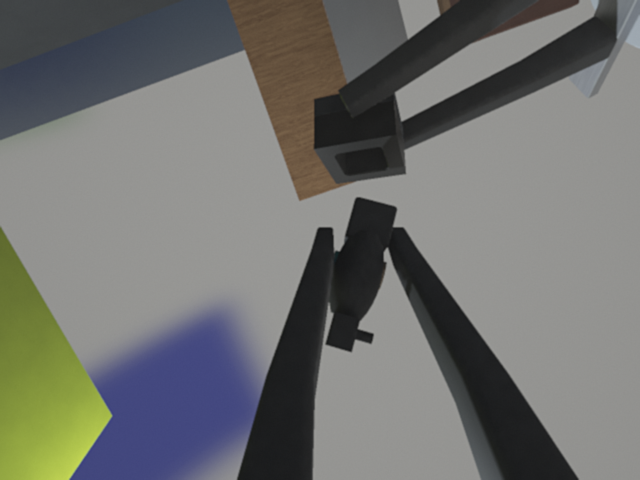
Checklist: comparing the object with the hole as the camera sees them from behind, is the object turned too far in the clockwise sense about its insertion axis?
Yes

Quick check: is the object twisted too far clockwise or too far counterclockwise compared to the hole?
clockwise

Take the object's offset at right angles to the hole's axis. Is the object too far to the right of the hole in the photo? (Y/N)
Y

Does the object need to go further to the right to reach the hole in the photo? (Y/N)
N

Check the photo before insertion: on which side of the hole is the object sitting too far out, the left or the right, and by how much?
The right, 4 mm

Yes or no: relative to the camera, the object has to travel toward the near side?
Yes

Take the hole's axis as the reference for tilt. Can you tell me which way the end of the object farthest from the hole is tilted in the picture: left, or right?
Left

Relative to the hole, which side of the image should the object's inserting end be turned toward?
Left

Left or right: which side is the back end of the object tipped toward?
Left

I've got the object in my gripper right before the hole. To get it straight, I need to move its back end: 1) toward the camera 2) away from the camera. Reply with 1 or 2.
1

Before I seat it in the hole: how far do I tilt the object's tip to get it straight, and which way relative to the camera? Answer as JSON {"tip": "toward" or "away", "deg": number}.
{"tip": "away", "deg": 3.5}
